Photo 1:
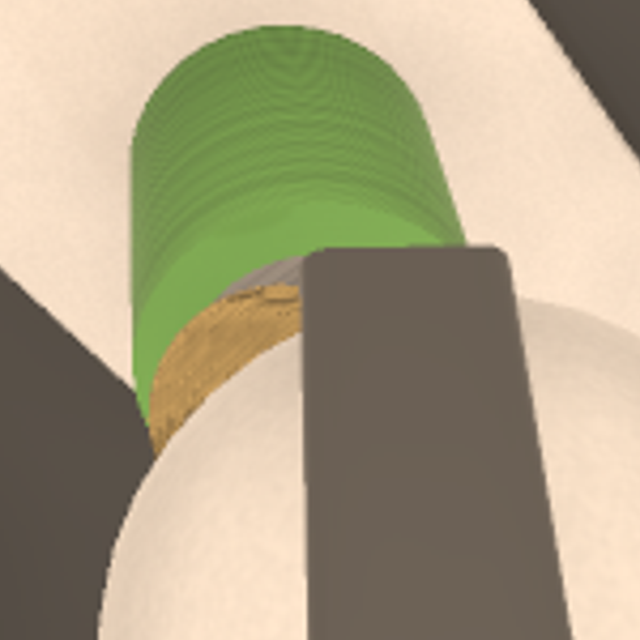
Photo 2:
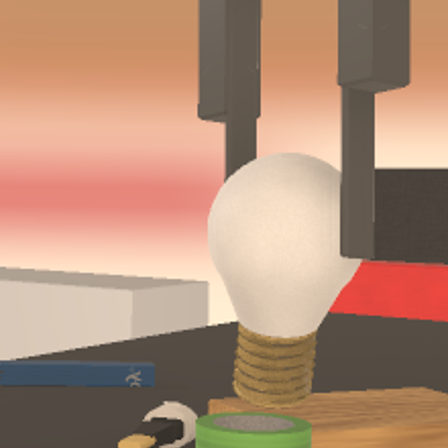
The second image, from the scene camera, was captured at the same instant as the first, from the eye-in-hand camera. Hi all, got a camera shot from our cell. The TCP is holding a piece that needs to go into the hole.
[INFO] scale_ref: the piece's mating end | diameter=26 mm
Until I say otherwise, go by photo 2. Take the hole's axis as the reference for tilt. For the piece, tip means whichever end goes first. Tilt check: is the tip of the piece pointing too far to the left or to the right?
left

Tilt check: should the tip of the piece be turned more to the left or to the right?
right

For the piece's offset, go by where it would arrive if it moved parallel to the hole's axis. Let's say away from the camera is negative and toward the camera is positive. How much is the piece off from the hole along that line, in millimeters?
-1.5 mm

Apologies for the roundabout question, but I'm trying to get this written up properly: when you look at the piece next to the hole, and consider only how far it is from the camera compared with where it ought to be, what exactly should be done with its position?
Move it closer to the camera

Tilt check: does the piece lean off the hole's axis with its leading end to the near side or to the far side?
far side

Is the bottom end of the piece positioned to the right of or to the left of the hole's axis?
right

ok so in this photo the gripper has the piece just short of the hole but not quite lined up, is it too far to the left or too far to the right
too far to the right
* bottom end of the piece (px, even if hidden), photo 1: [273, 408]
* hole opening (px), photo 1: [316, 368]
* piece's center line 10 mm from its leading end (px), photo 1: [298, 441]
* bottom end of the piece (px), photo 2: [271, 391]
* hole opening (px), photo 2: [253, 422]
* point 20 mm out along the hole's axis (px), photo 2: [255, 362]
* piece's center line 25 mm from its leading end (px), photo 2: [277, 322]
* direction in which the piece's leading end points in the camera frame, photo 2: [-0.02, 0.90, 0.43]
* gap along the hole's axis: 10.5 mm
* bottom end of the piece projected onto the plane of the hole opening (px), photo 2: [270, 422]
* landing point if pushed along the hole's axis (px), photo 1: [266, 350]

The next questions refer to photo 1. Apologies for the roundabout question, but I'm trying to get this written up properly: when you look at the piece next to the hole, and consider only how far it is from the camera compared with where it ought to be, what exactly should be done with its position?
Move it farther from the camera

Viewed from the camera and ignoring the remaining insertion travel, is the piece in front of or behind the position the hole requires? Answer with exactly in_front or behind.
in_front
